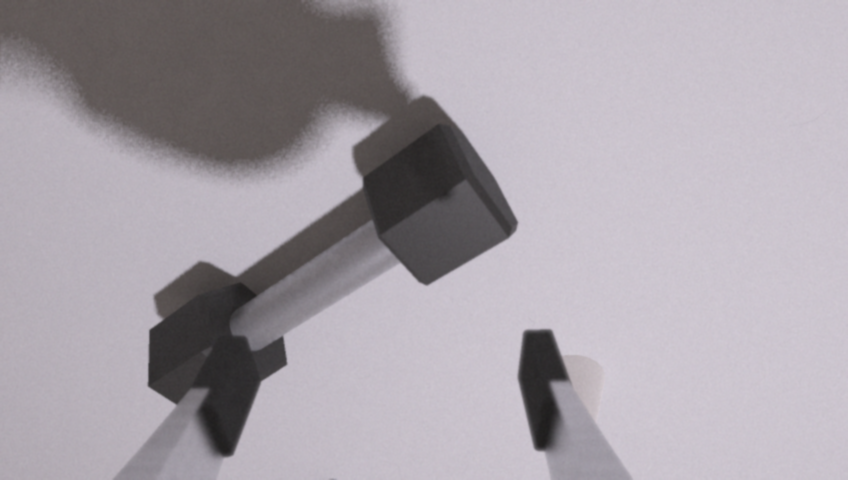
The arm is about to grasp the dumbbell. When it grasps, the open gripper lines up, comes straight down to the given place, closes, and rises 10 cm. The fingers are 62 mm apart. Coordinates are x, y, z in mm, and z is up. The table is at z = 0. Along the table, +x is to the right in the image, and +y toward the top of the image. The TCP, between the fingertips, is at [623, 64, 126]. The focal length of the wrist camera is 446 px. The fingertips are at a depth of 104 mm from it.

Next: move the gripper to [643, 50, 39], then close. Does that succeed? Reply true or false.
false

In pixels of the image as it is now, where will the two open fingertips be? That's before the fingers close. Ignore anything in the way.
[377, 226] and [525, 222]

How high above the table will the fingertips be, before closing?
39 mm
